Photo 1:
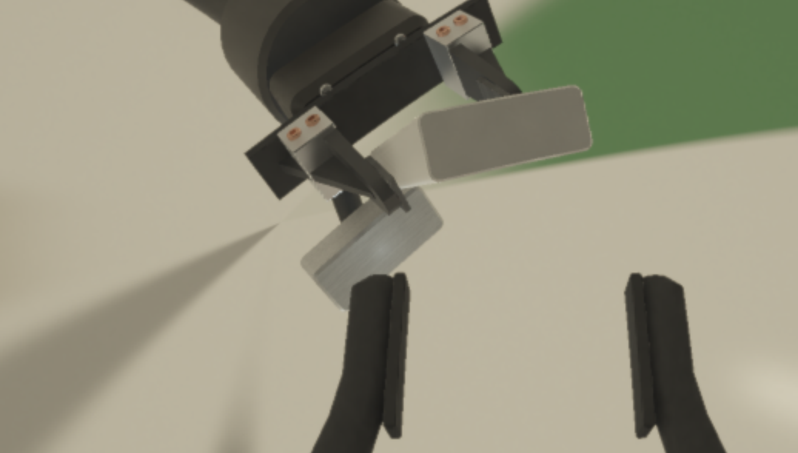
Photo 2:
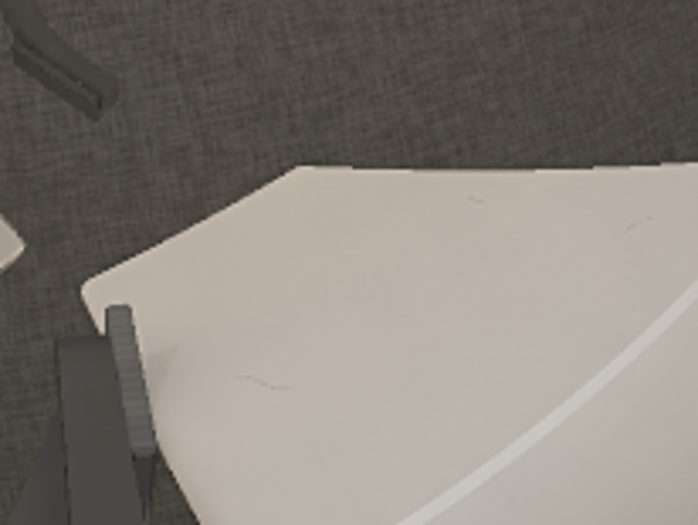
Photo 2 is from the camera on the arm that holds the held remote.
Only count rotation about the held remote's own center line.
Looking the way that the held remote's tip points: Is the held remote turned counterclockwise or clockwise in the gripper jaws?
counterclockwise
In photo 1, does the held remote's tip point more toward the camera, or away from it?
toward
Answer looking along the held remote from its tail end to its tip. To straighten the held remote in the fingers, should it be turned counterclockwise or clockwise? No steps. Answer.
clockwise
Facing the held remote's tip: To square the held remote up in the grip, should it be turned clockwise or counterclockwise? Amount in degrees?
counterclockwise, 23°
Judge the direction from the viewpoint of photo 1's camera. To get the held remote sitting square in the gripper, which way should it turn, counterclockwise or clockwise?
counterclockwise
